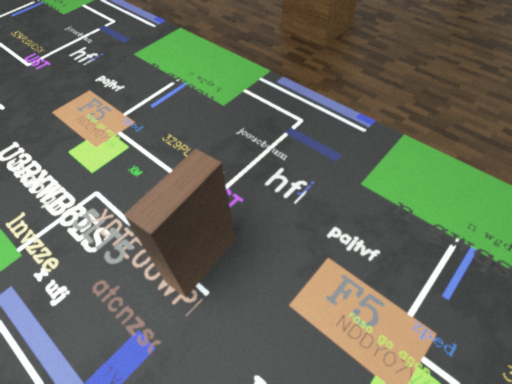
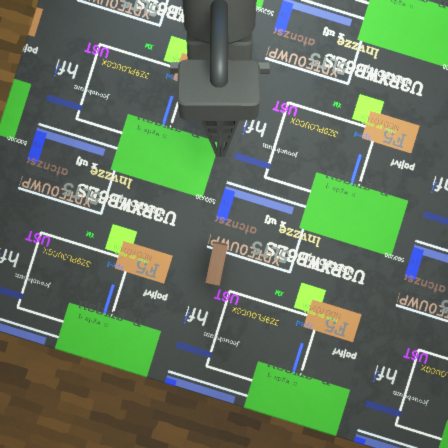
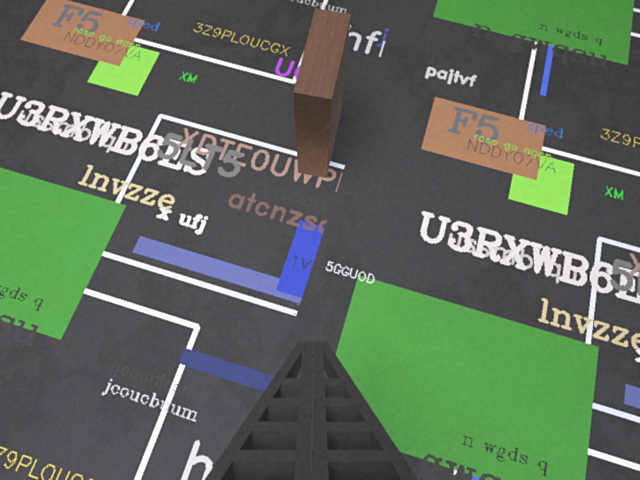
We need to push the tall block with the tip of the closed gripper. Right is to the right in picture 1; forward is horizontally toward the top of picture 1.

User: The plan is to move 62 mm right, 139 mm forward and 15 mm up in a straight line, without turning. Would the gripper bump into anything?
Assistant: No.
